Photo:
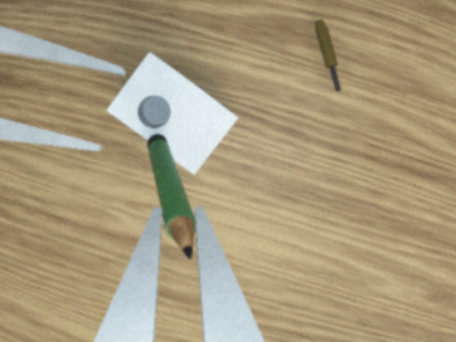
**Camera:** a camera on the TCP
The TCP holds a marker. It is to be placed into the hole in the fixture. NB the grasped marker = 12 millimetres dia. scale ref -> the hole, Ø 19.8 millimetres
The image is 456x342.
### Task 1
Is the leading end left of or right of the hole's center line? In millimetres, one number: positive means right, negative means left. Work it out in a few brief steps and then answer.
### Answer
Leading end at [157, 143], hole at [154, 111]
Gap along the axis ≈ 4.9 mm
Pushed straight in, it lands at [157, 142]
Its miss has a component of 3.5 px right
Scale that way ≈ 1.69 px/mm
Offset = 3.5 / 1.69 = 2.1 mm
Answer: 2.1

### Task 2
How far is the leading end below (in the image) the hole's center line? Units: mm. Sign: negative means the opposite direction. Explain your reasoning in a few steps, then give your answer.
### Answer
Leading end at [157, 143], hole at [154, 111]
Gap along the axis ≈ 4.9 mm
Pushed straight in, it lands at [157, 142]
Its miss has a component of 30.5 px down in the image
Scale that way ≈ 1.68 px/mm
Offset = 30.5 / 1.68 = 18.2 mm
Answer: 18.2

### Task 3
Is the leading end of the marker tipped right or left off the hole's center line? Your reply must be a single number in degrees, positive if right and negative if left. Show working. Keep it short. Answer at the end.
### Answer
Leading end at [157, 143]
50 mm back along its center line: [166, 174]
If it were straight, that would be at [149, 153]
The difference has a component of 16.1 px right
At about 2.09 px/mm, that's 16.1 / 2.09 = 7.7 mm
Its tail end leans asin(7.7 / 50) = 9° that way, so its leading end points left
Answer: -9

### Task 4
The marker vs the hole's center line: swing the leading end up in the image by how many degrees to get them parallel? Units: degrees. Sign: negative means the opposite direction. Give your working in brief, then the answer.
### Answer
Leading end at [157, 143]
50 mm back along its center line: [166, 174]
If it were straight, that would be at [149, 153]
The difference has a component of 21.7 px down in the image
At about 2.06 px/mm, that's 21.7 / 2.06 = 10.5 mm
Its tail end leans asin(10.5 / 50) = 12° that way, so its leading end points up in the image
Answer: -12

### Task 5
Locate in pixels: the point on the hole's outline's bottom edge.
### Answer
[154, 128]

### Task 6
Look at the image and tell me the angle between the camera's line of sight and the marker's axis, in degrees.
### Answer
19

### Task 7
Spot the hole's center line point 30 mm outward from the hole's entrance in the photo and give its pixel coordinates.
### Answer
[149, 113]

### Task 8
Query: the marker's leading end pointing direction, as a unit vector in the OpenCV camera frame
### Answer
[-0.11, -0.44, 0.89]

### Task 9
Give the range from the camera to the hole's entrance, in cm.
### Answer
27.0 cm
